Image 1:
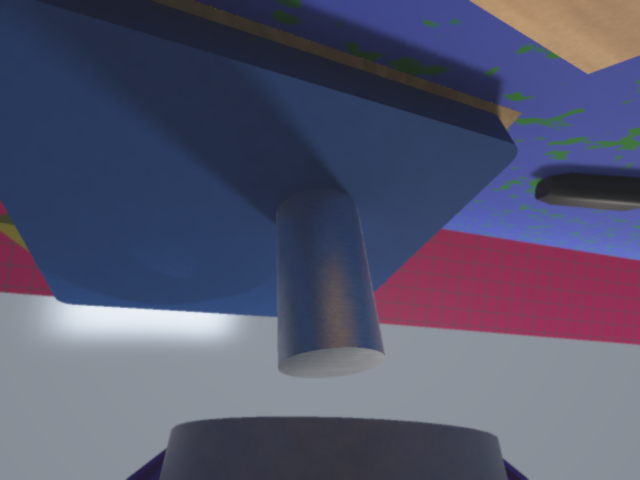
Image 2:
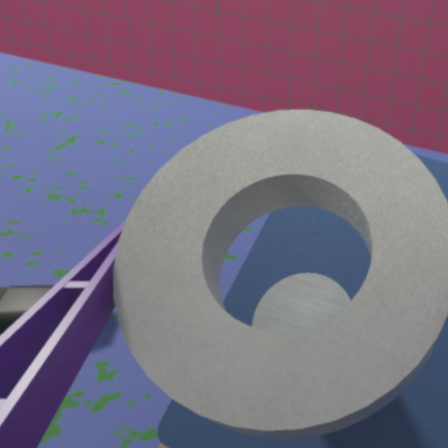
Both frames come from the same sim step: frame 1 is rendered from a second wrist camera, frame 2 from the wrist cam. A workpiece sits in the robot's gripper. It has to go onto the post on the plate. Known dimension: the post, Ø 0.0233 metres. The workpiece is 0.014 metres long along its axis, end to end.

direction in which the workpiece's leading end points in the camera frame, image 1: [0.03, -0.82, 0.56]
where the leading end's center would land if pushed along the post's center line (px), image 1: (326, 372)
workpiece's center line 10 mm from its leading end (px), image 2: (290, 255)
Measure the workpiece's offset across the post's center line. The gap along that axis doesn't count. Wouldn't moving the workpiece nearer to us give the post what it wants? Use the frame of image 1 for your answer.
Yes
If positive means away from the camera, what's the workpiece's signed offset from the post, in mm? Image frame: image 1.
+6.4 mm
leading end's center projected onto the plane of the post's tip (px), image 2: (310, 294)
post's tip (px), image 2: (302, 321)
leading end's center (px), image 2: (296, 273)
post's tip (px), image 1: (331, 364)
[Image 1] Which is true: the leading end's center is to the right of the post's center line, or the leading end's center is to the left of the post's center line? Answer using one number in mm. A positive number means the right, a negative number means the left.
-1.4
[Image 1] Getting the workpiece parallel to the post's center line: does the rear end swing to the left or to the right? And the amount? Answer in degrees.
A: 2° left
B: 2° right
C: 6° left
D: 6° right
D
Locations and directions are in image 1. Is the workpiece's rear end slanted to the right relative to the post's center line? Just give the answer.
no
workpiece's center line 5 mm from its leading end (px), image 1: (331, 466)
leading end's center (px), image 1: (332, 438)
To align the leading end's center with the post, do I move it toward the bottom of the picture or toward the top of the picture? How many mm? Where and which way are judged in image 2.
down, 6.4 mm
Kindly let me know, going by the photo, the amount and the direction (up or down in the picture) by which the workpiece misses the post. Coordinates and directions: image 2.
Up, 6.4 mm
